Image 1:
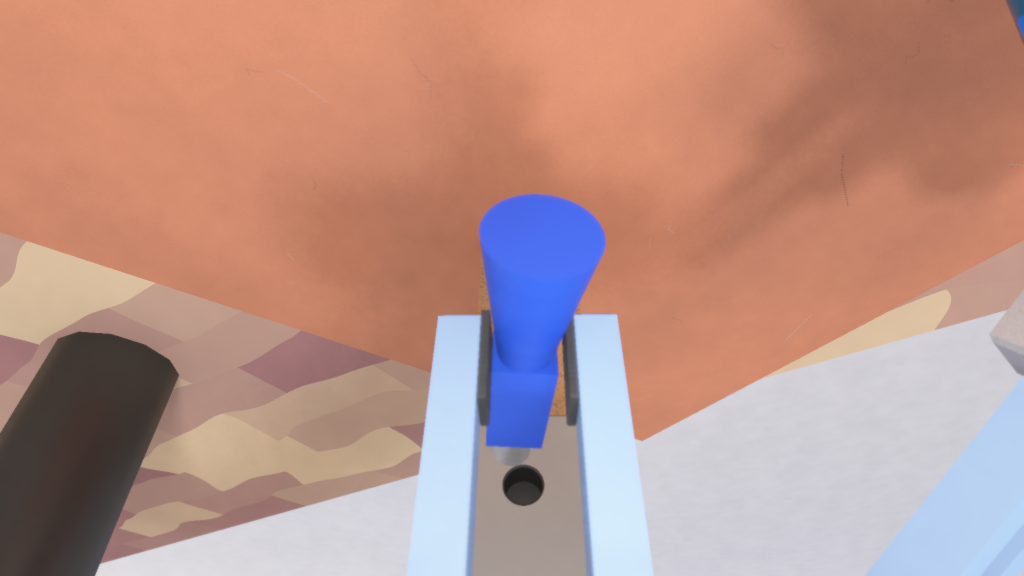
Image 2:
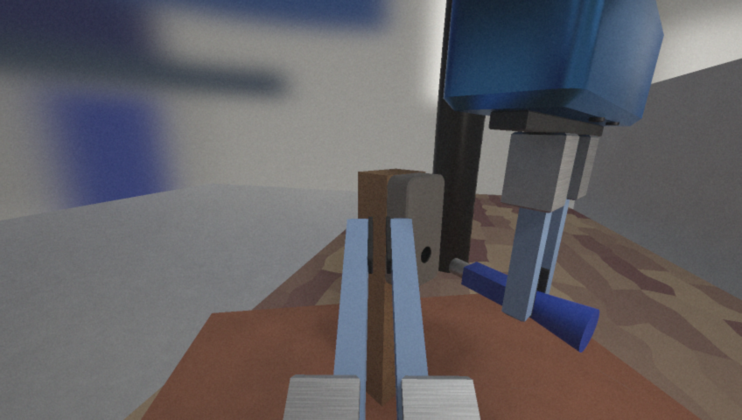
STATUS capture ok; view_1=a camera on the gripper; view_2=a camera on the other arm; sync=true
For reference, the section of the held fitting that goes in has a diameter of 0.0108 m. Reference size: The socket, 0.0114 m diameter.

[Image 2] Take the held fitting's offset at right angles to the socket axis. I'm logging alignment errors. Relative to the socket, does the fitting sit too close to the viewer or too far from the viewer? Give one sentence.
It sits too far from the viewer.
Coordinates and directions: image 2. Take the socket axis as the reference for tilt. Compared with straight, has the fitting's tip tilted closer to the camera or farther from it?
Farther from the camera.
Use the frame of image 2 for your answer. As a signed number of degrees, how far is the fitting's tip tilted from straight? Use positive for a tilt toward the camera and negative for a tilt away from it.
-4°
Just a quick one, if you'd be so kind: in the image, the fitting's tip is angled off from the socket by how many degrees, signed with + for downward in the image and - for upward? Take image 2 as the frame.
-5°
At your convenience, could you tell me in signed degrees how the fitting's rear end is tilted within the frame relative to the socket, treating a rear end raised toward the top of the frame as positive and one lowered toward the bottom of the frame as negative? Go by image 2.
-5°
